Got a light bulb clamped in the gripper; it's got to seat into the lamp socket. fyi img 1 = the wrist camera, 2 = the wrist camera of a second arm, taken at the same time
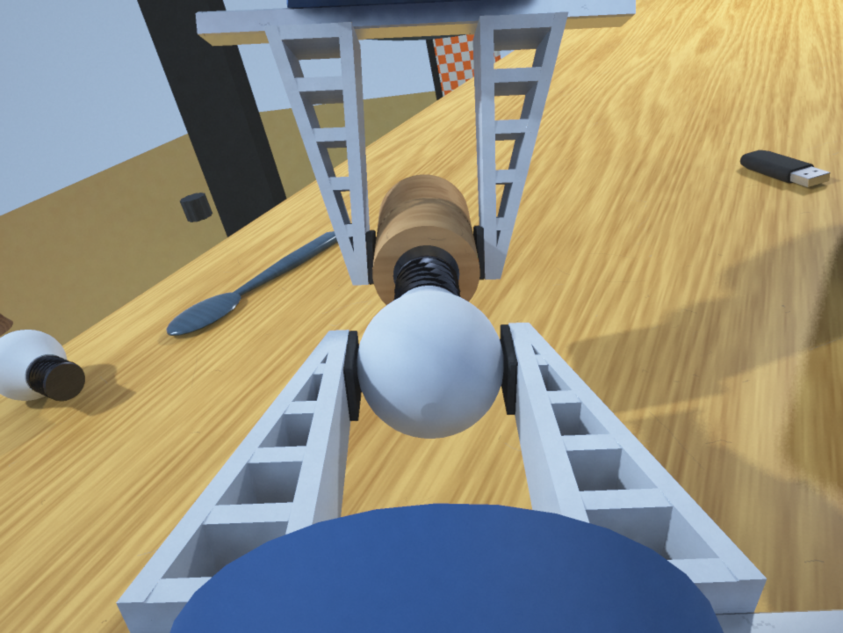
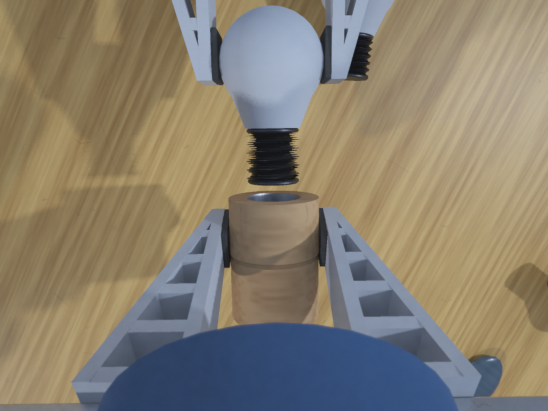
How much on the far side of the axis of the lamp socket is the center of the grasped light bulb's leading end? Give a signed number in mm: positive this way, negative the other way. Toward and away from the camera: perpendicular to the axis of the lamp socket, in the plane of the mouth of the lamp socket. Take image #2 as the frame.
-0.4
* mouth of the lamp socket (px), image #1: (426, 275)
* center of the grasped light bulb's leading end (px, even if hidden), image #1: (426, 282)
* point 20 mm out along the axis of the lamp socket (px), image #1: (427, 314)
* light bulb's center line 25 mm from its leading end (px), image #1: (429, 335)
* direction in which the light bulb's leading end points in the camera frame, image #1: [-0.01, -0.53, 0.85]
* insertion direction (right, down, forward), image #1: [-0.01, -0.53, 0.85]
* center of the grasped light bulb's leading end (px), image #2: (273, 182)
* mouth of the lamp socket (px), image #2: (273, 197)
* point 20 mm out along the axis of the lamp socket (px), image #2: (272, 133)
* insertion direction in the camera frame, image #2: [0.01, 0.98, 0.18]
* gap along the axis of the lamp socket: 4.7 mm
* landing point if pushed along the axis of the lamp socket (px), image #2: (273, 197)
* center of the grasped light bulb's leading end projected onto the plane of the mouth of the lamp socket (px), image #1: (426, 274)
